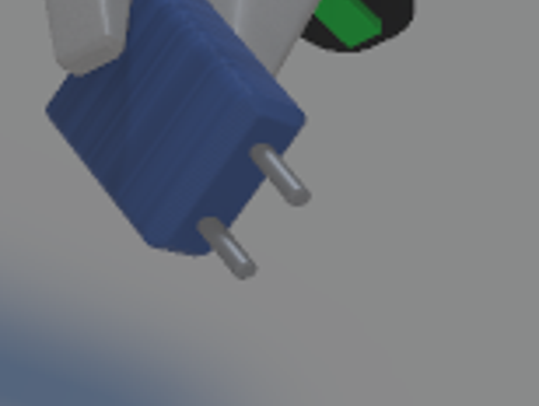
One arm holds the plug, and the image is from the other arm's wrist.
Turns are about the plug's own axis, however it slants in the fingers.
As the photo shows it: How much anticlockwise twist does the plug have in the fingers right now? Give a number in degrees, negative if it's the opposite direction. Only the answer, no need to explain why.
17

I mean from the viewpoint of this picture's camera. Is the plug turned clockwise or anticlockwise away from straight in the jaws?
Anticlockwise
